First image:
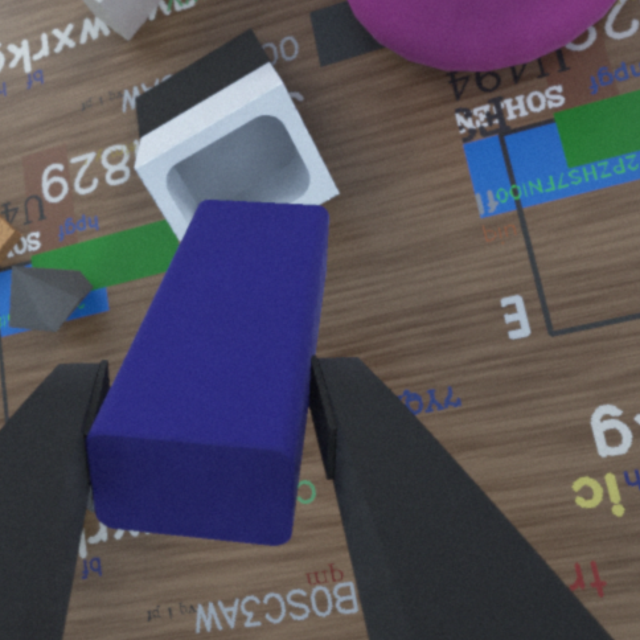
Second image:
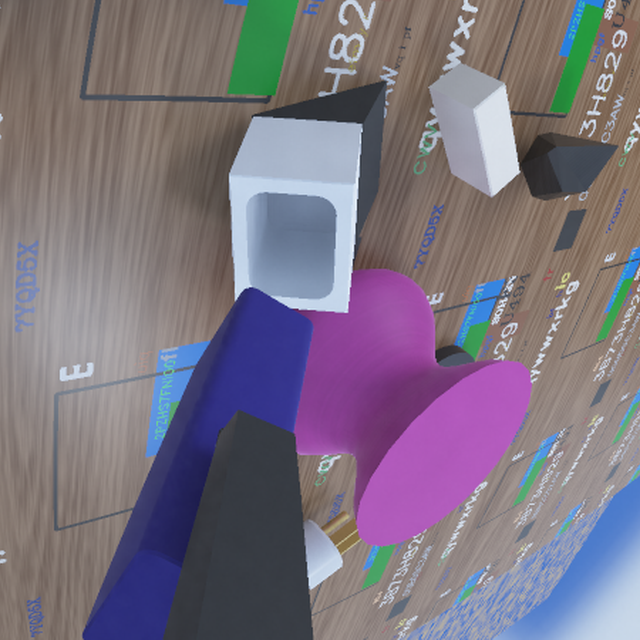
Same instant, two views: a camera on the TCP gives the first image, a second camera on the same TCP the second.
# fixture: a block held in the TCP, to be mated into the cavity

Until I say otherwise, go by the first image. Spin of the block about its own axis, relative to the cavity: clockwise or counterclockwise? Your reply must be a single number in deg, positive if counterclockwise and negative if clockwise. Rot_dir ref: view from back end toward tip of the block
-29
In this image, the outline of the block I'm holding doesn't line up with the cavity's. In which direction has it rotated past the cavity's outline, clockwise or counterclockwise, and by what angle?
Clockwise, 29°.
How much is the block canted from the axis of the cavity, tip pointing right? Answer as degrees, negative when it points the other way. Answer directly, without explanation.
13
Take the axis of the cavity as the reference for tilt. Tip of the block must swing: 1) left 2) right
1
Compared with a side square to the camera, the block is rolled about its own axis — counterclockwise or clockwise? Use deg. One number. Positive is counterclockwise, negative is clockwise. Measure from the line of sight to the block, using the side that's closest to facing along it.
14
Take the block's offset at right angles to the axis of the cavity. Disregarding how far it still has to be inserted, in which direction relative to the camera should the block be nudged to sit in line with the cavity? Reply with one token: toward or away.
toward
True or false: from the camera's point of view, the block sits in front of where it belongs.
False
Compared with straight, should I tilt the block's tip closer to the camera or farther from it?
Farther from the camera.
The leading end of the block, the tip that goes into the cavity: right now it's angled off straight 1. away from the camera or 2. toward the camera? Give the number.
2
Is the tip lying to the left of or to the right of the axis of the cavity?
right
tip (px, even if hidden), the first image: (262, 240)
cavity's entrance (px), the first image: (238, 181)
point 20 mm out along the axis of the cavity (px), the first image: (242, 202)
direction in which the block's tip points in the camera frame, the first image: [0.16, -0.54, 0.83]
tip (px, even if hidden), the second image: (252, 349)
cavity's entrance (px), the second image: (290, 248)
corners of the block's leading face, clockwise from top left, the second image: (248, 284), (315, 323), (257, 407), (193, 372)
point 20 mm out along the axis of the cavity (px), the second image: (281, 293)
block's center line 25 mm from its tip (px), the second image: (233, 408)
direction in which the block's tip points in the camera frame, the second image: [0.00, -0.33, 0.94]
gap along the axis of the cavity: 40 mm
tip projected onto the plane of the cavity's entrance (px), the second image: (276, 251)
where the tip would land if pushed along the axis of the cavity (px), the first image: (250, 191)
